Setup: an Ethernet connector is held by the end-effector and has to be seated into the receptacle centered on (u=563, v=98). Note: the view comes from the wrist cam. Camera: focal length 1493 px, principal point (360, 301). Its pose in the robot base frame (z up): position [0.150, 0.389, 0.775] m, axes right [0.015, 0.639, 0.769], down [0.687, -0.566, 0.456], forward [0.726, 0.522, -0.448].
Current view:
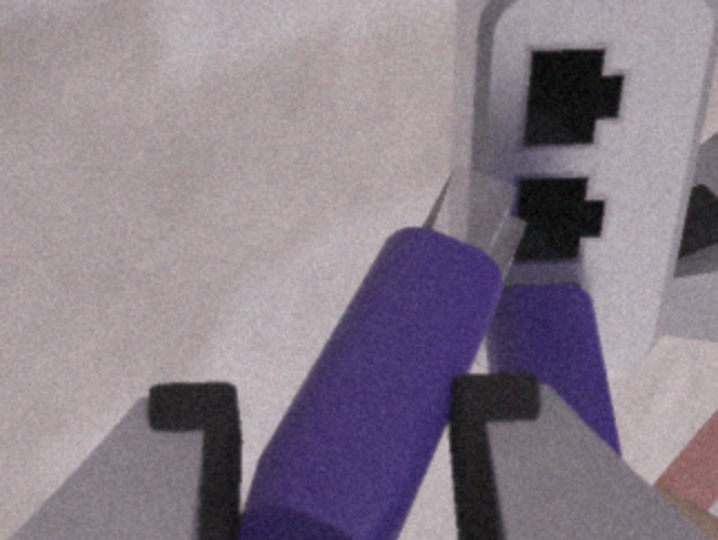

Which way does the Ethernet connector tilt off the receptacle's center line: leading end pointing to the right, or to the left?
Right
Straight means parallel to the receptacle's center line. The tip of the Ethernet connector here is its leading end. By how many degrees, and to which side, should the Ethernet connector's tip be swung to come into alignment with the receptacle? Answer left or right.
16 degrees, left
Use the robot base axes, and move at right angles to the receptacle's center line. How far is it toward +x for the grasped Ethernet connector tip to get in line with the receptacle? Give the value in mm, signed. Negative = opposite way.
-11.4
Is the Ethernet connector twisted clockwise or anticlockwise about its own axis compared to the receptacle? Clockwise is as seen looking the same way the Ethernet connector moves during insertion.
Clockwise
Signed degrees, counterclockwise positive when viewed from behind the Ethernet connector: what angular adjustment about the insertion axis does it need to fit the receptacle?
+14
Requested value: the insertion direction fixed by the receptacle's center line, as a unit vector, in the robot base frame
[0.00, 0.75, -0.66]
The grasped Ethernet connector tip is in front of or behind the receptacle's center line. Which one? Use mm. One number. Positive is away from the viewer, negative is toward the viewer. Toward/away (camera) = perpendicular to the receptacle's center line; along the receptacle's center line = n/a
9.6
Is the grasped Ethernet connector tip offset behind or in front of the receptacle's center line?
Behind
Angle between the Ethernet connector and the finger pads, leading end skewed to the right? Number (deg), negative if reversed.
19
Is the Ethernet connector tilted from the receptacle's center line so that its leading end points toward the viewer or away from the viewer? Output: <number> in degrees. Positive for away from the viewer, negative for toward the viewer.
17
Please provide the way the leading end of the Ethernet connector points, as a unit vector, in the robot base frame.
[0.23, 0.90, -0.37]
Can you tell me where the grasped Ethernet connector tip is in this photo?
(470, 220)
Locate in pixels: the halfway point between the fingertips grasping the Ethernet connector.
(344, 408)
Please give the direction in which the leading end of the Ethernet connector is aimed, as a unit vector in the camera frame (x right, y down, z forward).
[0.30, -0.52, 0.80]
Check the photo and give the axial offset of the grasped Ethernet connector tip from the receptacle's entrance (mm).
5.3
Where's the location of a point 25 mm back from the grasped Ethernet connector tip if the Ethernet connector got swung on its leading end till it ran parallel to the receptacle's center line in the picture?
(492, 408)
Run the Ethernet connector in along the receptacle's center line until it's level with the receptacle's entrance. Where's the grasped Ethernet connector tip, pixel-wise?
(466, 186)
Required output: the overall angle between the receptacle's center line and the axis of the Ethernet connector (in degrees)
23
